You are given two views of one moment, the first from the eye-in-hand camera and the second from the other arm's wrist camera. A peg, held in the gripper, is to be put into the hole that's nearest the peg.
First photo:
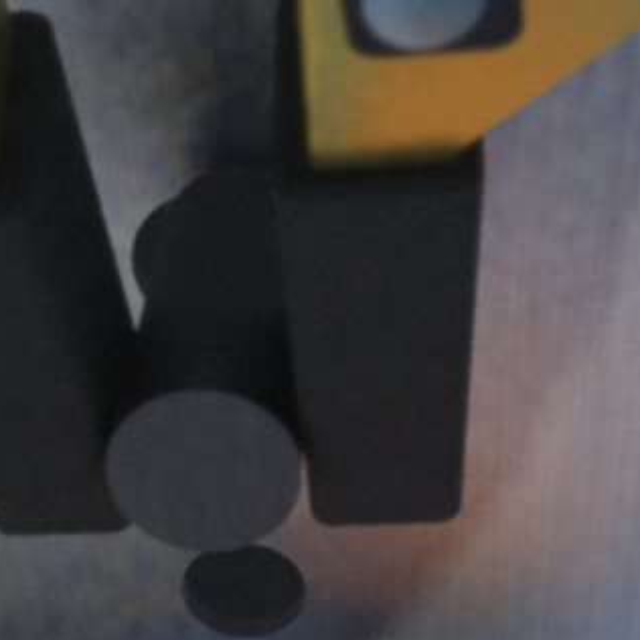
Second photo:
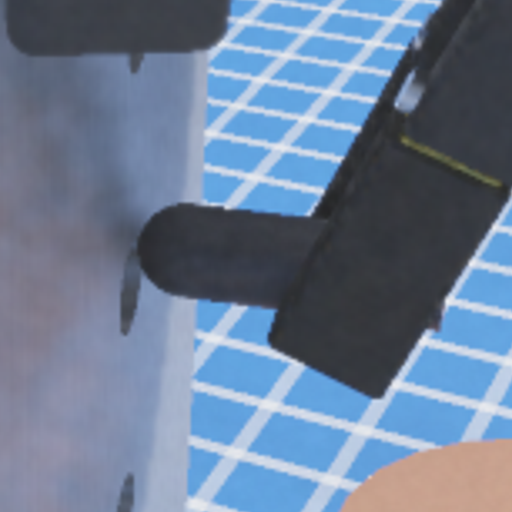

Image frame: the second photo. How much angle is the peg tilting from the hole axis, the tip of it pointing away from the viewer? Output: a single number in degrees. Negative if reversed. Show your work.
If it were straight, the peg would be seen about 80° from end-on
It's seen about 80° from end-on
Its rear end leans 80 - 80 = 0°
=> 0
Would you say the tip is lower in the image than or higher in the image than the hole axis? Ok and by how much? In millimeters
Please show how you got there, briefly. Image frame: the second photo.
Tip at (139, 244), hole at (131, 286)
Gap along the axis ≈ 0.1 mm
Pushed straight in, it lands at (138, 244)
Its miss has a component of 42.8 px toward the top of the picture
Scale that way ≈ 8.07 px/mm
Offset = 42.8 / 8.07 = 5.3 mm
=> Higher, 5.3 mm
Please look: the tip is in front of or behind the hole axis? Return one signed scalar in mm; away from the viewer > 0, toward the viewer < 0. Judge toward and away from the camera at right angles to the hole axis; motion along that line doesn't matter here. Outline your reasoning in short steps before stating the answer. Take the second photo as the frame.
The second photo: tip at (139, 244), hole at (131, 286)
The first photo: tip at (240, 213), hole at (206, 264)
Let g be the gap along the axis, d the offset away from the second photo's camera, and s the offset downward in the second photo
s ≈ -5.3 mm
In the second photo it looks 0.2 mm out along the axis: 0.98 g + 0.18 d = 0.2
In the first photo it looks 2.0 mm across the axis (right is positive): 0.97 d - 0.24 s = 2.0
Solving: g = 0.1 mm, d = 0.8 mm
=> 0.8
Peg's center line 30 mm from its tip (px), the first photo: (211, 417)
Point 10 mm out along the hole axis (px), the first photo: (194, 324)
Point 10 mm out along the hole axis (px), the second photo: (212, 298)
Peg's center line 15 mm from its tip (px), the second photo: (262, 259)
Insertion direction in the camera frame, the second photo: [-0.93, -0.12, 0.34]
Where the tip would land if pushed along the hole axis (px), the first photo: (240, 213)
